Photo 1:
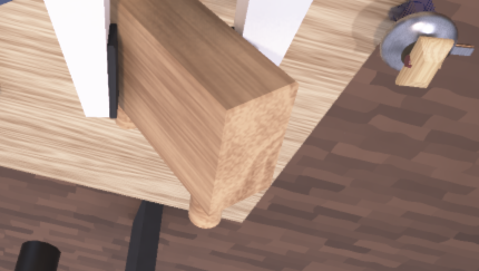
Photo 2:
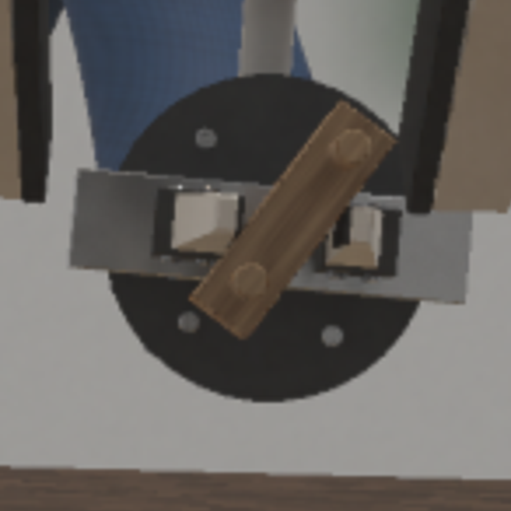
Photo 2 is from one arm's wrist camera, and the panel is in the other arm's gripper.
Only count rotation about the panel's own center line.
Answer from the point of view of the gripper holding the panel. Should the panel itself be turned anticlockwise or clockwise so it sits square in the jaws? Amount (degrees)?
clockwise, 31.8°
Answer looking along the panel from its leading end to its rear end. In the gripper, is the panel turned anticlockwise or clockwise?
clockwise
